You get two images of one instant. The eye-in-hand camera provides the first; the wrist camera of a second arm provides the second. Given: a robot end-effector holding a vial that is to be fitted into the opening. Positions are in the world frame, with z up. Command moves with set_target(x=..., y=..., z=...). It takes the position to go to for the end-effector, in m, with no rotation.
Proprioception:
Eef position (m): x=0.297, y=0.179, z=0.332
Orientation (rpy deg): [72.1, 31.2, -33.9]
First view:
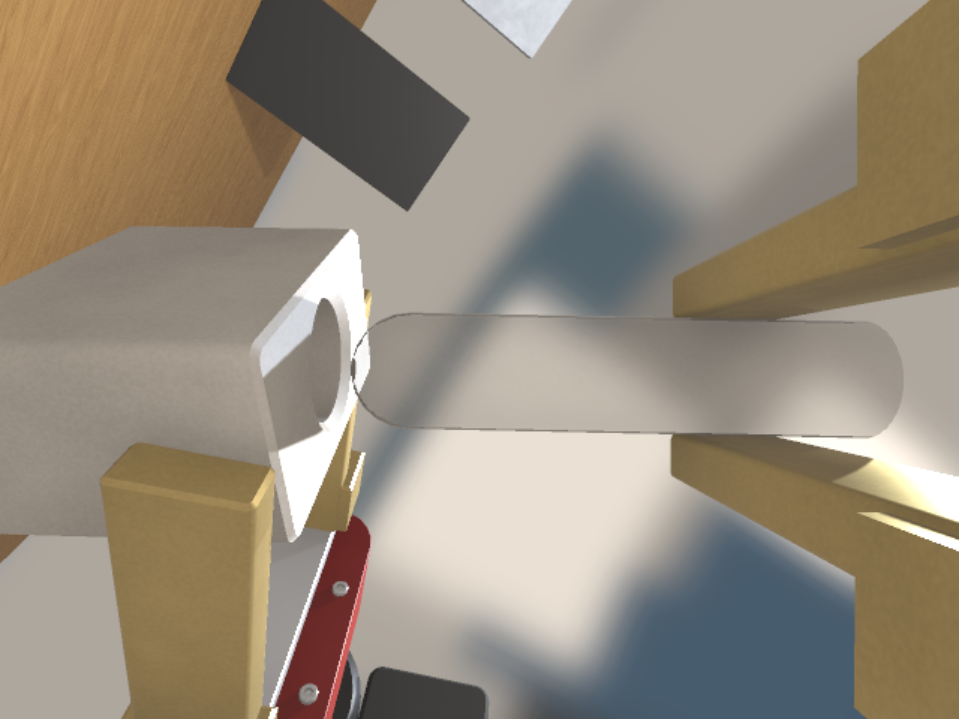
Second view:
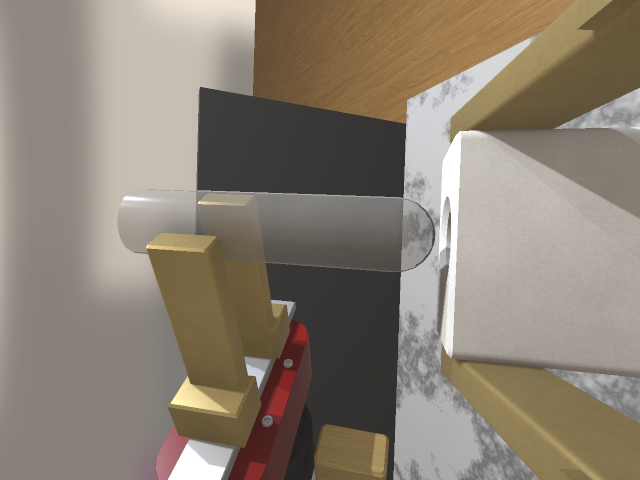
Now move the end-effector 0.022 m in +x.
set_target(x=0.319, y=0.179, z=0.332)
